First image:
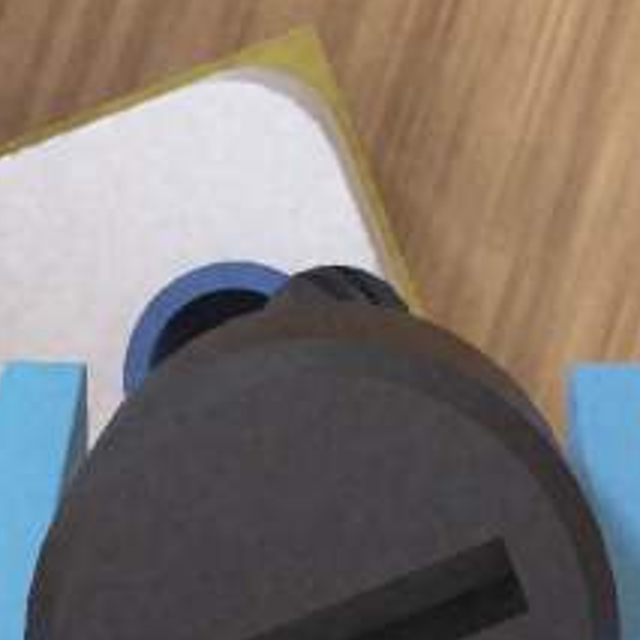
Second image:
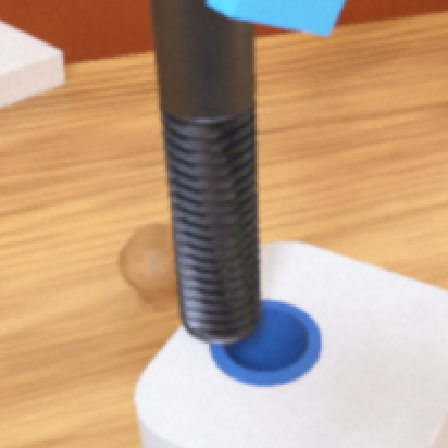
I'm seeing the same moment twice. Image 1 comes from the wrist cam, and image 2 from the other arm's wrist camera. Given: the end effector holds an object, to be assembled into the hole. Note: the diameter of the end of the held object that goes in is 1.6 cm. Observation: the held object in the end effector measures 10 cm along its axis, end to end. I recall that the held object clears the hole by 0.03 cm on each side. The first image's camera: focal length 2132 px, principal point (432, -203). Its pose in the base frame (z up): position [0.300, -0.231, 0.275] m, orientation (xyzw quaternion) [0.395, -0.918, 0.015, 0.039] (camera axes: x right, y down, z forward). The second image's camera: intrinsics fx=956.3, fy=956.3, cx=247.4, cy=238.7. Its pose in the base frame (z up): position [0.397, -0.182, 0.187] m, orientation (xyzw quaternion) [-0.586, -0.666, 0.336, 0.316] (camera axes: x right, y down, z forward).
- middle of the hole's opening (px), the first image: (233, 375)
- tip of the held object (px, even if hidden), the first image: (335, 345)
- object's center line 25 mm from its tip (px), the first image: (334, 390)
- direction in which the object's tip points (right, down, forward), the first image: [-0.04, 0.10, 0.99]
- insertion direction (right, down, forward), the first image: [-0.04, 0.10, 0.99]
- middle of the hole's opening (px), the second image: (265, 339)
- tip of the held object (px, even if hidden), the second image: (220, 317)
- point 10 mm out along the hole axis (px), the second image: (264, 300)
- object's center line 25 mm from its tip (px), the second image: (214, 216)
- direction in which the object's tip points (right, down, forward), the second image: [0.02, 0.76, 0.65]
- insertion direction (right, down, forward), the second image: [0.03, 0.76, 0.65]
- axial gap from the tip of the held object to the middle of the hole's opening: 0 mm
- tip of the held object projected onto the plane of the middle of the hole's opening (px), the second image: (220, 317)
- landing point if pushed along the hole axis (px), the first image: (335, 344)
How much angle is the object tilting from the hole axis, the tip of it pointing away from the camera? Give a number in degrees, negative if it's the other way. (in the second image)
0
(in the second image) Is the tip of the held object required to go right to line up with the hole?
yes
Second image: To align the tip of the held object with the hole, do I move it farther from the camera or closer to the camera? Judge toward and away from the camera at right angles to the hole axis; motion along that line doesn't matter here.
closer
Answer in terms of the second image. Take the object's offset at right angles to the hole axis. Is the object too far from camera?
Yes
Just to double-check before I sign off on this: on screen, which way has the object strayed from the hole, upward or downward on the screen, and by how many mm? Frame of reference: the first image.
Upward, 3 mm
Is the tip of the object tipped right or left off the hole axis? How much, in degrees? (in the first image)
0 deg
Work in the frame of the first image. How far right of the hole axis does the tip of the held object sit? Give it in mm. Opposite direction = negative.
+10
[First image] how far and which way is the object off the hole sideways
10 mm right
